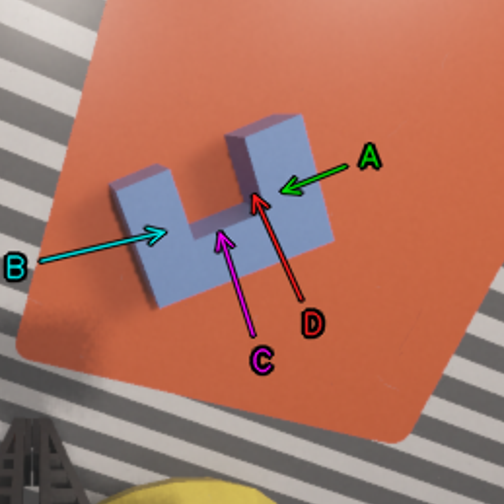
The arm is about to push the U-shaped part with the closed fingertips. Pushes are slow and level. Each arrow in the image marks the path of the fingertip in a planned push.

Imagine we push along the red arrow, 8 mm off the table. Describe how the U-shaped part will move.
It slides, and turns counterclockwise by about 30° (seen from above).

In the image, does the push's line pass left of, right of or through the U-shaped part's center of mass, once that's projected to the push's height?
Right of it
